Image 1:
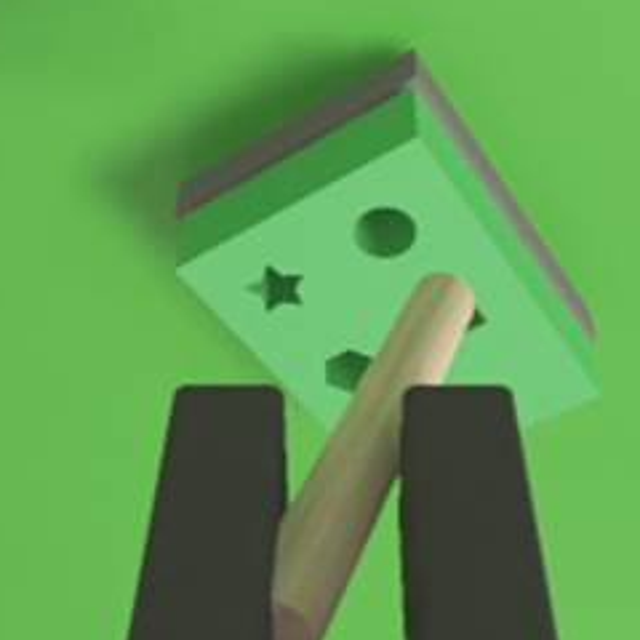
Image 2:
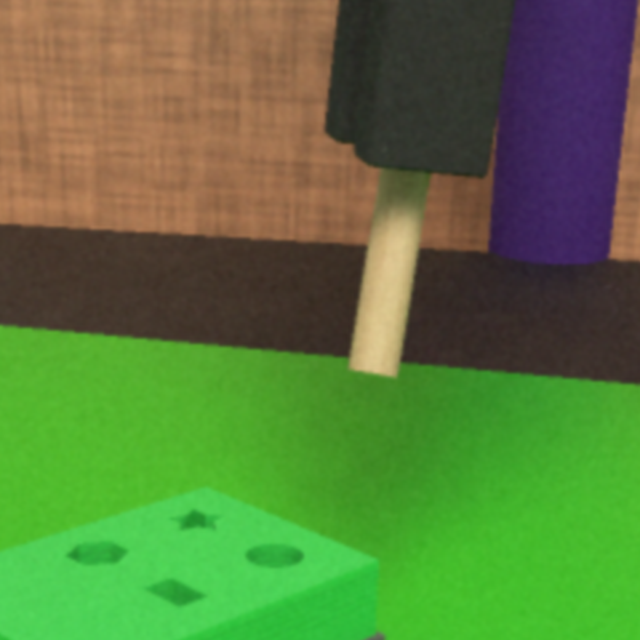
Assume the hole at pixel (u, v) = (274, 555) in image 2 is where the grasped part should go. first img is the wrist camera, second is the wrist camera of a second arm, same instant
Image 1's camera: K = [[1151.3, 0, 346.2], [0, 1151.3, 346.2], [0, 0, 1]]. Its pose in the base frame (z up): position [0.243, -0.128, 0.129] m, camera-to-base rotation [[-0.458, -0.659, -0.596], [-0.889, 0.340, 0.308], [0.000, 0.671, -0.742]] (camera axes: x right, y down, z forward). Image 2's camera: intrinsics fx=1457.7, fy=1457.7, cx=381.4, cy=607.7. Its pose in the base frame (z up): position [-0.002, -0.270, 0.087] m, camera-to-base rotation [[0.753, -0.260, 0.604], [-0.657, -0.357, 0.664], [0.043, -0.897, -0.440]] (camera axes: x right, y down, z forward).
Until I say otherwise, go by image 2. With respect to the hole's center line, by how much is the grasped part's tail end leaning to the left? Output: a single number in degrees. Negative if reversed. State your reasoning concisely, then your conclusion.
Tip at (372, 373)
30 mm back along its center line: (402, 190)
If it were straight, that would be at (380, 188)
The difference has a component of 24.9 px to the right
At about 6.25 px/mm, that's 24.9 / 6.25 = 4.0 mm
Its tail end leans asin(4.0 / 30) = 8° that way, so its tip points to the left
Answer: -8
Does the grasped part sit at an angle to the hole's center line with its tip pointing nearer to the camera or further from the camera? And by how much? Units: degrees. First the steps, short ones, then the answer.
If it were straight, the grasped part would be seen about 73° from end-on
It's seen about 93° from end-on
Its tail end leans 93 - 73 = 20° further from the camera, so its tip points nearer to the camera
Answer: 20° nearer
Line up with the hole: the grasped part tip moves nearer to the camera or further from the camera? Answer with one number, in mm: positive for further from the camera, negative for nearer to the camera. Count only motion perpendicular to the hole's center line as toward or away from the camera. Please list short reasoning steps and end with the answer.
Image 2: tip at (372, 373), hole at (274, 555)
Image 1: tip at (442, 300), hole at (385, 233)
Let g be the gap along the axis, d the offset away from image 2's camera, and s the offset to the right in image 2
s ≈ 15.9 mm
In image 2 it looks 30.3 mm out along the axis: 0.91 g + 0.41 d - 0.01 s = 30.3
In image 1 it looks 7.1 mm across the axis (right is positive): -0.96 d + 0.27 s = 7.1
Solving: g = 34.8 mm, d = -2.9 mm
Answer: 2.9
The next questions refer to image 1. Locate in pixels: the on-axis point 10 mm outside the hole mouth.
(386, 272)
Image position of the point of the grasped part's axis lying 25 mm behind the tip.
(391, 400)
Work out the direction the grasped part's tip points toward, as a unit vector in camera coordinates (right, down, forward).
[0.30, -0.48, 0.83]
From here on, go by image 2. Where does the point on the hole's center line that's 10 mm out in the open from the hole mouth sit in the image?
(275, 503)
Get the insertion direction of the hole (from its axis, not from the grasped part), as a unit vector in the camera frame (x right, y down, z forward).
[-0.04, 0.90, 0.44]
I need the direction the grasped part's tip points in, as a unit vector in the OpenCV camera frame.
[-0.16, 0.98, 0.11]
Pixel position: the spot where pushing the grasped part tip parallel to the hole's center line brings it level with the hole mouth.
(364, 564)
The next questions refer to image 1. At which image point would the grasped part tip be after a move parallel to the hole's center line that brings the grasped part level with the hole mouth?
(428, 153)
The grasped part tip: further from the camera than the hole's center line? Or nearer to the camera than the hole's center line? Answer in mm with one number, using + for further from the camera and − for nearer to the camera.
-14.3
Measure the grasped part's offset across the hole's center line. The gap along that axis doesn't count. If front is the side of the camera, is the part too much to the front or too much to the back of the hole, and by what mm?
Too much to the front, 14.3 mm.
